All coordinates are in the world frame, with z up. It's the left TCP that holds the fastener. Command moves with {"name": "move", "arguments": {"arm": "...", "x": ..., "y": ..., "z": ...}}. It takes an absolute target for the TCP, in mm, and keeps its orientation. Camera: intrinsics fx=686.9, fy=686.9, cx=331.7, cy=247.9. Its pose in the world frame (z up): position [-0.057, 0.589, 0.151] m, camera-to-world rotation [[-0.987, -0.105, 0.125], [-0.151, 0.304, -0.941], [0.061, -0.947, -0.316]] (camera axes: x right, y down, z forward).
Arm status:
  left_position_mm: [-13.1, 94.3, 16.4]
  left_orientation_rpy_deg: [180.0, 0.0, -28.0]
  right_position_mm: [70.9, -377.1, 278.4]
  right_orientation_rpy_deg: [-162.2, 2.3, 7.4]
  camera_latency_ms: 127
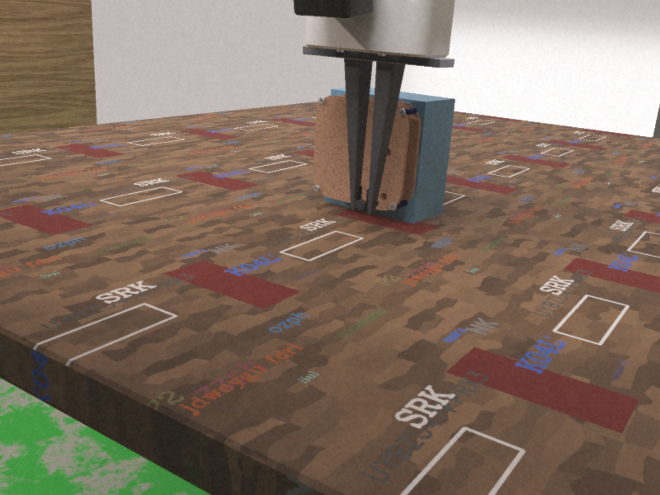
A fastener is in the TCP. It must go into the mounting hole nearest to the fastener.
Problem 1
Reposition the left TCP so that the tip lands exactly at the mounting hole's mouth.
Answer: {"name": "move", "arguments": {"arm": "left", "x": -17.9, "y": 85.9, "z": 20.3}}
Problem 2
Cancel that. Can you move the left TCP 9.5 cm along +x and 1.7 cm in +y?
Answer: {"name": "move", "arguments": {"arm": "left", "x": 81.9, "y": 111.3, "z": 16.4}}
